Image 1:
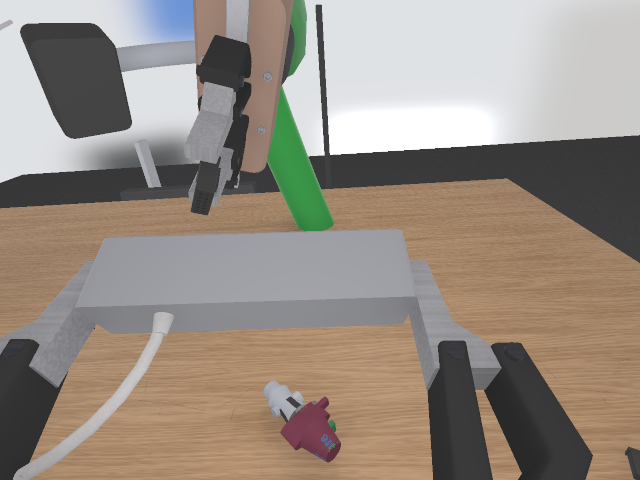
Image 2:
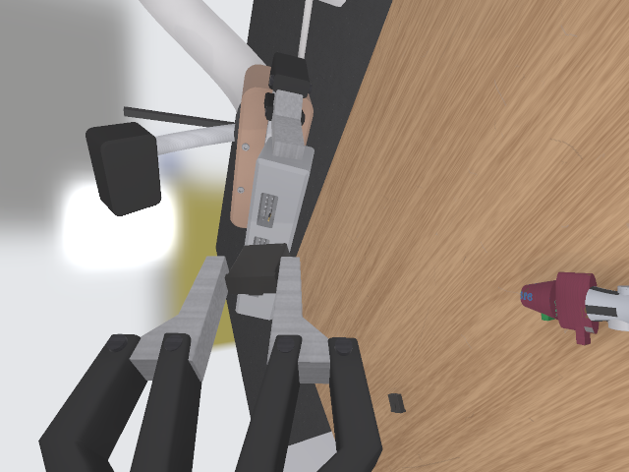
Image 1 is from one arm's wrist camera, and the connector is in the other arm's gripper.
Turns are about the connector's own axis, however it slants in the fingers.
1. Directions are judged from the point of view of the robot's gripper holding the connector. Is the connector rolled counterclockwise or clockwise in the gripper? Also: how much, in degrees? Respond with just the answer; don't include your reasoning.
Counterclockwise, 11°
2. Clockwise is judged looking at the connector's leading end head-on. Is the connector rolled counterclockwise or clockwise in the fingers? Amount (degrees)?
Clockwise, 11°
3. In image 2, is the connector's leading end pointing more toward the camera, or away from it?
Away
